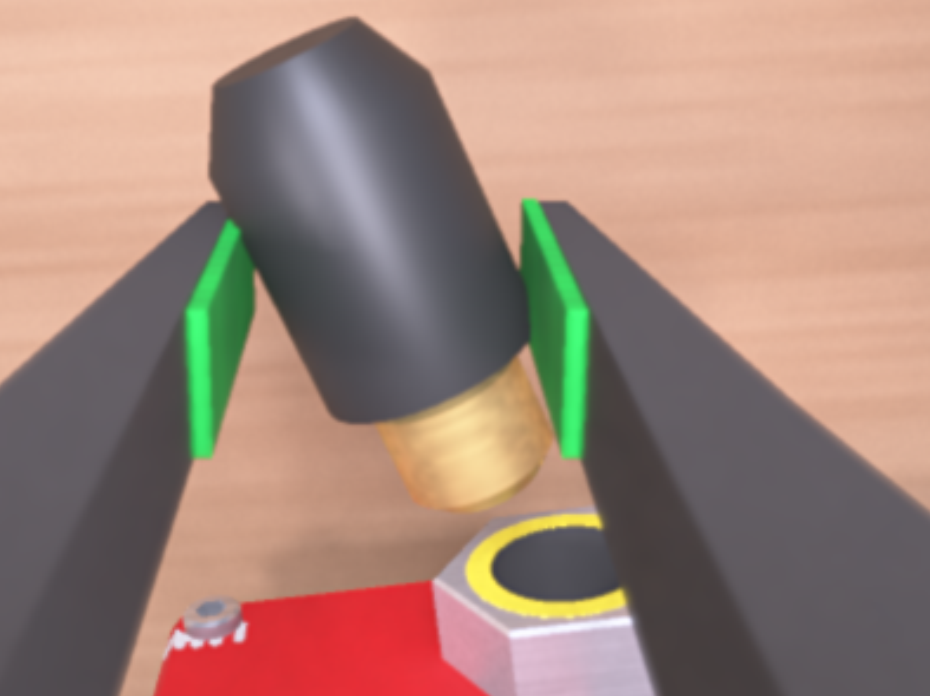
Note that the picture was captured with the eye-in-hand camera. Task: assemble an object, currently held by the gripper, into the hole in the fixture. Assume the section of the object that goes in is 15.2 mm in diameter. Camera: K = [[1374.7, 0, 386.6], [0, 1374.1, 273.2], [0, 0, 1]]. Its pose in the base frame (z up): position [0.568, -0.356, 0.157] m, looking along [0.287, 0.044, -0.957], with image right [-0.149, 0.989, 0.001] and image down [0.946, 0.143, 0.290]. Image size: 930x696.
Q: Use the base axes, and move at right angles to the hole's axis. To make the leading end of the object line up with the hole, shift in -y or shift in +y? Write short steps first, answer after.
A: Move right ≈ 6.7 mm, along [-0.28, 0.96, 0.05]
Move away from the camera ≈ 3.6 mm, along [-0.01, 0.05, -1.00]
y: 6.7 × 0.96 + 3.6 × 0.05 = 6.6 mm
=> +y
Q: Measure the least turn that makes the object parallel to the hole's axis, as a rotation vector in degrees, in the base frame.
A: [0, -1, -17]
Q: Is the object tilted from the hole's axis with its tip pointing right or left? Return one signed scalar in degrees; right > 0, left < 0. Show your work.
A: Tip at [489, 480]
30 mm back along its center line: [360, 211]
If it were straight, that would be at [454, 183]
The difference has a component of 95.3 px left
At about 10.92 px/mm, that's 95.3 / 10.92 = 8.7 mm
Its tail end leans asin(8.7 / 30) = 17° that way, so its tip points right
=> +17
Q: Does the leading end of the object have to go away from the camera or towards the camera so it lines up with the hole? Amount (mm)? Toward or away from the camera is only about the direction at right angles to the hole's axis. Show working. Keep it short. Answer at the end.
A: Tip at [489, 480], hole at [566, 562]
Gap along the axis ≈ 11.7 mm
Pushed straight in, it lands at [502, 586]
Its miss has a component of 17.8 px towards the camera
Scale that way ≈ 5.01 px/mm
Offset = 17.8 / 5.01 = 3.6 mm
=> away, 3.6 mm
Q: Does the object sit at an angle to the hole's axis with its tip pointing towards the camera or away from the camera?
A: away
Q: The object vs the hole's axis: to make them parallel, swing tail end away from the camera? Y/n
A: yes
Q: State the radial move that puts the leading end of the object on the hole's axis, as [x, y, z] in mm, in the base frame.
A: [-1.9, 6.6, -3.2]
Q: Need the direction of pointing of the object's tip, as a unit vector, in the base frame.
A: [0.84, 0.55, -0.02]
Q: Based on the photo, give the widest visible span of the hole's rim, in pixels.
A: 156 px
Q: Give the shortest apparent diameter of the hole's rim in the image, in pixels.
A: 77 px
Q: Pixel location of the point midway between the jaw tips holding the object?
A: [387, 255]
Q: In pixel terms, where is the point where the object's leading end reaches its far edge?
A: [487, 456]
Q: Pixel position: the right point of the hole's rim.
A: [644, 555]
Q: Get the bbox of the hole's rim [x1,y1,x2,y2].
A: [489, 525, 645, 603]
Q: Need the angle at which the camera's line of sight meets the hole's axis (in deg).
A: 61 degrees
